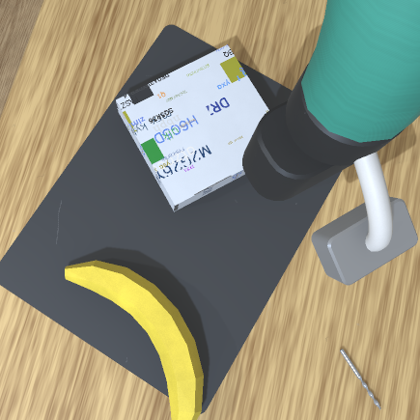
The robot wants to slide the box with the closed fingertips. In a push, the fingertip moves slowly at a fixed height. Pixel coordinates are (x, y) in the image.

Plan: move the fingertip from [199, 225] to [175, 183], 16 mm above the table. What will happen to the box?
It slides, and turns clockwise by about 15° (seen from above).
